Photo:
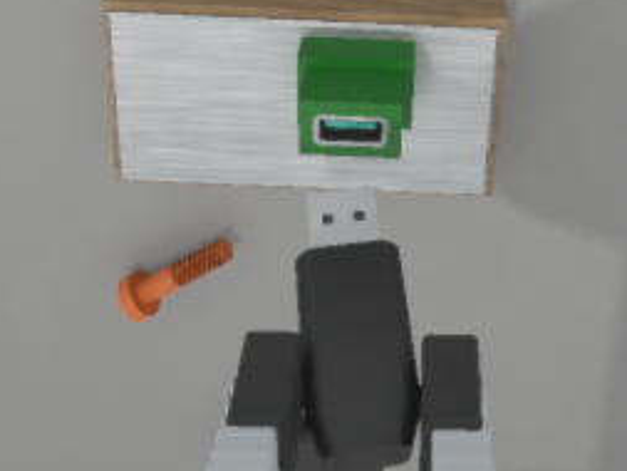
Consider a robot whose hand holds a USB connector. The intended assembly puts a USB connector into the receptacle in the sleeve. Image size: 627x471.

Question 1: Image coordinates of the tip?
(340,196)
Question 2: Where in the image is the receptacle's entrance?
(350,131)
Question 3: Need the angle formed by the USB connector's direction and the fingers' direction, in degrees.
20°
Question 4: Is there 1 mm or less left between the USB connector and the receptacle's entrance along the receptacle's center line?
No
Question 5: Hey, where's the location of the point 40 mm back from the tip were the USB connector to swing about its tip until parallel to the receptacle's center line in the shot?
(315,388)
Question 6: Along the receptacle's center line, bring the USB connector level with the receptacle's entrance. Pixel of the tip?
(349,127)
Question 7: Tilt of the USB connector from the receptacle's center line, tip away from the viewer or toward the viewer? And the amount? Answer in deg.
Toward, 16°
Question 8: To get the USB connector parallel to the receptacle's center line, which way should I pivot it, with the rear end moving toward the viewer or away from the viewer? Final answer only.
Toward
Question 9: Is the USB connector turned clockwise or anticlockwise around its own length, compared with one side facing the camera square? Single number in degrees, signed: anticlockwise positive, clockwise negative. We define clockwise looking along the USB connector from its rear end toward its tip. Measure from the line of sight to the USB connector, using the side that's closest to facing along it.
-3
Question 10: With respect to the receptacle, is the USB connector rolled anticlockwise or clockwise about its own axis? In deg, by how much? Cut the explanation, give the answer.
Anticlockwise, 2°
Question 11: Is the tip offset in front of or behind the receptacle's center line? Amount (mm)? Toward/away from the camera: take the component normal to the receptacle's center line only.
In front, 1 mm
